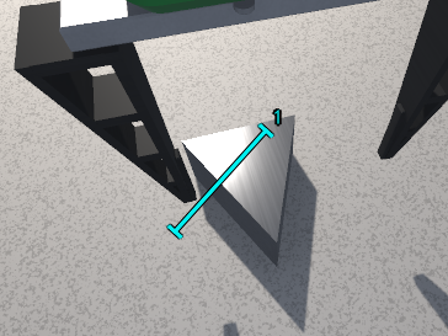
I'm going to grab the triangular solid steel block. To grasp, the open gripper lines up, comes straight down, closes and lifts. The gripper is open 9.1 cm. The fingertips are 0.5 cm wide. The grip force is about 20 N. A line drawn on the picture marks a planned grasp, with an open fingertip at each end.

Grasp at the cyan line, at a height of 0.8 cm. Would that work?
No.
